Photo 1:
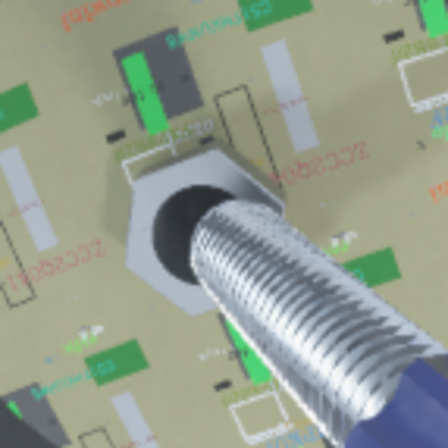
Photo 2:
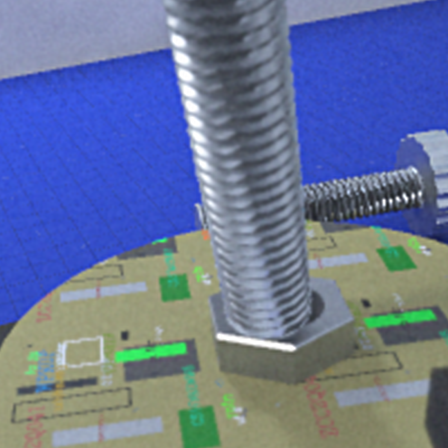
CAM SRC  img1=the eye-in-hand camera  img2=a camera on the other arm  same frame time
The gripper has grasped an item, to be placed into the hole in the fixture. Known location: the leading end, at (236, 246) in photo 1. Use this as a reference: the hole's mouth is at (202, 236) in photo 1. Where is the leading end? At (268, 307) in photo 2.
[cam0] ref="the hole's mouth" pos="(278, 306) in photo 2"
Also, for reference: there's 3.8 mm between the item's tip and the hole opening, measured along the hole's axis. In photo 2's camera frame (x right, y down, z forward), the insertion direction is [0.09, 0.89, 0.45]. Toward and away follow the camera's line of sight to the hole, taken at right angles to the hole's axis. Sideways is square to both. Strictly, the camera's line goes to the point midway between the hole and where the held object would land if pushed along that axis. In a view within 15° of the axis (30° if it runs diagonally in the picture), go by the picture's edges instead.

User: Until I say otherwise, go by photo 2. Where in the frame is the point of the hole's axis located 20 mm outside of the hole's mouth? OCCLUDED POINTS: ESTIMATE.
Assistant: (274, 229)

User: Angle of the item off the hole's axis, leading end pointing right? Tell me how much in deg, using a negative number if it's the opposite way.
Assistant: 3

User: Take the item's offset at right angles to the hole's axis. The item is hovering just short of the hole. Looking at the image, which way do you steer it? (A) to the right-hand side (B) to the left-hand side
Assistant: A

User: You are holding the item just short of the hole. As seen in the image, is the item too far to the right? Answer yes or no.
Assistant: No

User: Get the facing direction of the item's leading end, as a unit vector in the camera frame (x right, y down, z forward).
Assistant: [0.14, 0.66, 0.73]

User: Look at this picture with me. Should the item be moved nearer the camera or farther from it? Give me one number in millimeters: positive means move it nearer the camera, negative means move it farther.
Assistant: -6.8 mm

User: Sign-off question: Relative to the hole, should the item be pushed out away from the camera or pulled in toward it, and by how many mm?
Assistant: Out away from the camera, 6.8 mm

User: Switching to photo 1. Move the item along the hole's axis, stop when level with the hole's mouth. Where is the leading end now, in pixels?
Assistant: (237, 240)

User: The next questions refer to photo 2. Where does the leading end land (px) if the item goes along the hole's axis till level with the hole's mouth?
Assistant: (269, 322)

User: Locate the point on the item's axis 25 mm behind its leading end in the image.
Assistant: (257, 232)

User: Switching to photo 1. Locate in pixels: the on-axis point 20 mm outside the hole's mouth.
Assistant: (191, 272)

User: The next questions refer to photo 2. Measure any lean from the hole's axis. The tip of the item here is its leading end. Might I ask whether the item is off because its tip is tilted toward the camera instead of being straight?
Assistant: No
